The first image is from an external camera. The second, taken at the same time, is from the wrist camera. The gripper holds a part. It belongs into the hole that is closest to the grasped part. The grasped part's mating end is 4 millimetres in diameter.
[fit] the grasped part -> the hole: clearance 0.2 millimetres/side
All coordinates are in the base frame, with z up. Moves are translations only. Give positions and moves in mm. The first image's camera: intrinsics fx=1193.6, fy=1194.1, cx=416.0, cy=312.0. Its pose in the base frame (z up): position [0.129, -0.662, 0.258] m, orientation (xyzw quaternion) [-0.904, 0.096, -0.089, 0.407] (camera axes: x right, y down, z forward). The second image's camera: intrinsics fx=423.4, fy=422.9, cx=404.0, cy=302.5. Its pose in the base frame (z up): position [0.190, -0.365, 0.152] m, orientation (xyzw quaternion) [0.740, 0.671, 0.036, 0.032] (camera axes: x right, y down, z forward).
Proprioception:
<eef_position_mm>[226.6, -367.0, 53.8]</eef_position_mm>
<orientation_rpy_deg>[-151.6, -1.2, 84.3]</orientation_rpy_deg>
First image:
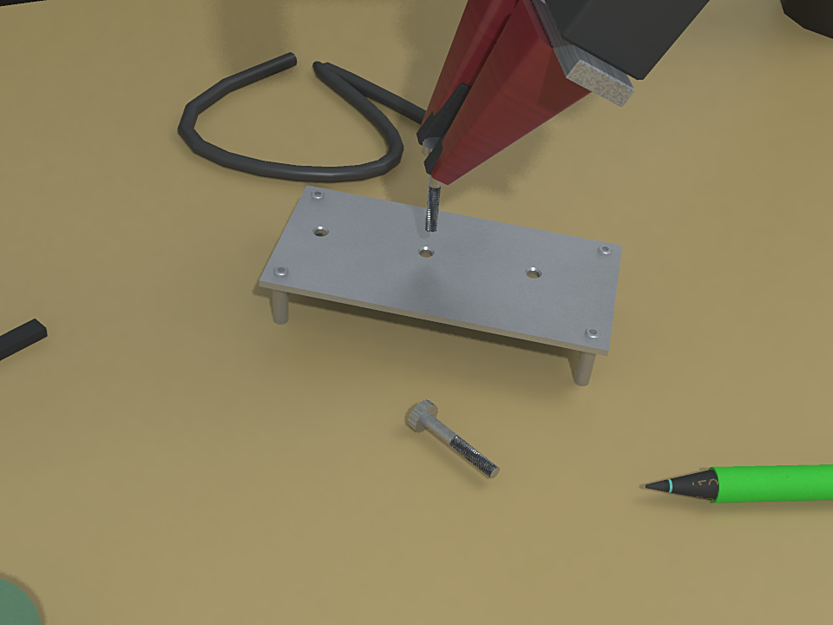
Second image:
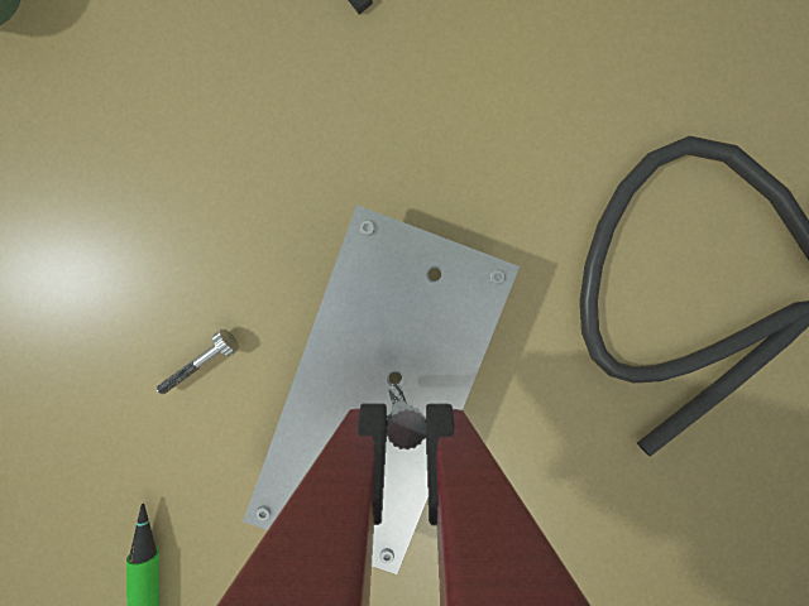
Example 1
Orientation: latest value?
[-151.6, -1.2, 84.3]
